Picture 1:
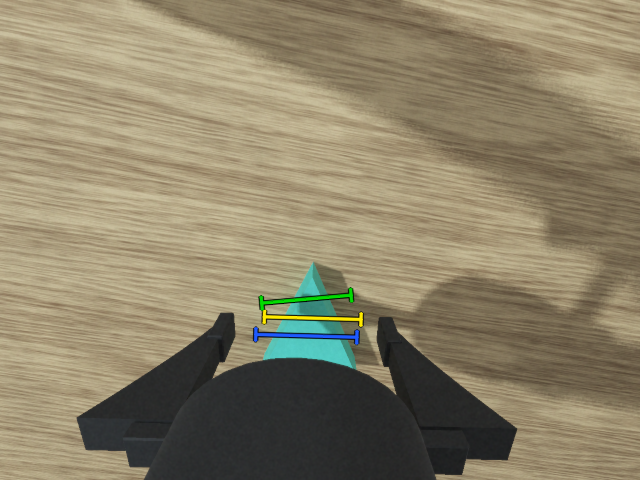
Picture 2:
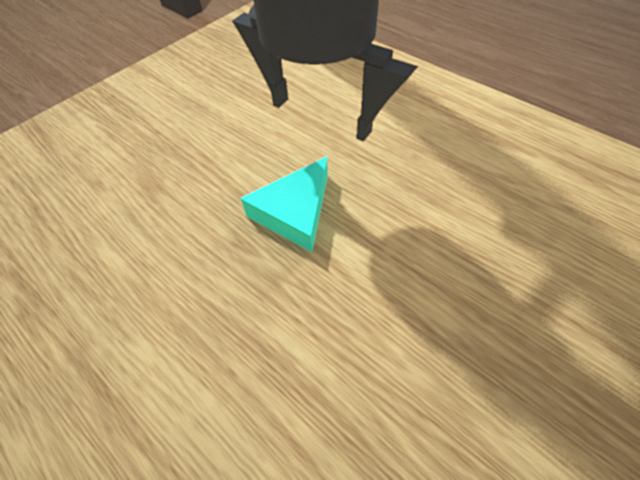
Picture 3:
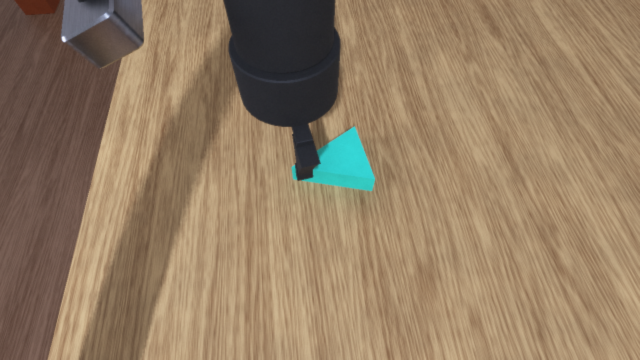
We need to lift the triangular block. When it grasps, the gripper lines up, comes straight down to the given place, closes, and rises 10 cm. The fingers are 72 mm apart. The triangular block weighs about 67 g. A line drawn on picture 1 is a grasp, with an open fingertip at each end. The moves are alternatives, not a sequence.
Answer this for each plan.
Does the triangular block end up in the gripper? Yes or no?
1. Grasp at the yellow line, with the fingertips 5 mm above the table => Yes
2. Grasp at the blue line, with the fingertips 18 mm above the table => Yes
